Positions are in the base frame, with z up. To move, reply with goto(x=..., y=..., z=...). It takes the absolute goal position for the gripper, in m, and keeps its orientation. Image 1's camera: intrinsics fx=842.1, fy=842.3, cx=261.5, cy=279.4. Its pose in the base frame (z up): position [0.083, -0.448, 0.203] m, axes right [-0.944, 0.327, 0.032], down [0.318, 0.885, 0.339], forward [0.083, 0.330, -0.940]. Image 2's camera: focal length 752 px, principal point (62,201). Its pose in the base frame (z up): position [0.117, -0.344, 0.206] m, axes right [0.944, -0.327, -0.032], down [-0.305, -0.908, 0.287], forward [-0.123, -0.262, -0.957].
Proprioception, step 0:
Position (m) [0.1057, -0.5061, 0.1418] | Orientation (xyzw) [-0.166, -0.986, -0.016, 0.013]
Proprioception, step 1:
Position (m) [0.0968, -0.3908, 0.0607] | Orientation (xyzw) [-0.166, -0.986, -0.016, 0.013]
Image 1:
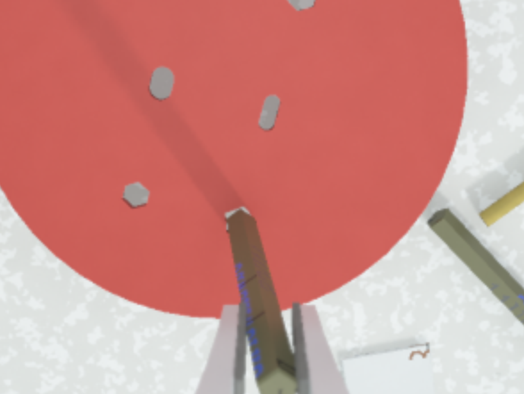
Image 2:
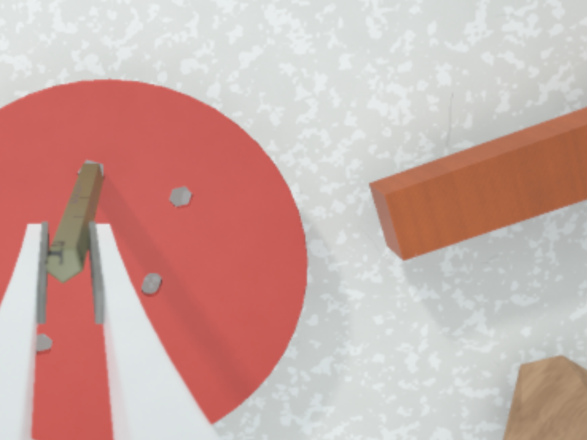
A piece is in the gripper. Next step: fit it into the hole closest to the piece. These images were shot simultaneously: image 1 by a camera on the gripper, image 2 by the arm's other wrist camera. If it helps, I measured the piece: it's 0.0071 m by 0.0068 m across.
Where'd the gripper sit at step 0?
[0.1057, -0.5061, 0.1418]
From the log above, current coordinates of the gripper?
[0.0968, -0.3908, 0.0607]
